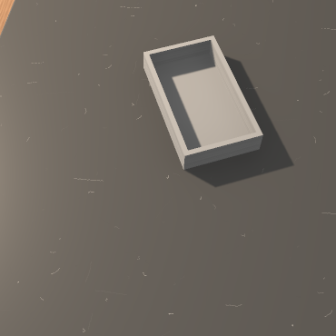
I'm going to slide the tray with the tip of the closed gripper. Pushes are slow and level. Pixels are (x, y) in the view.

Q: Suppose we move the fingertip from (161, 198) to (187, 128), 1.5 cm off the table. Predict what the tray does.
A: It slides, and turns counterclockwise by about 20° (seen from above).
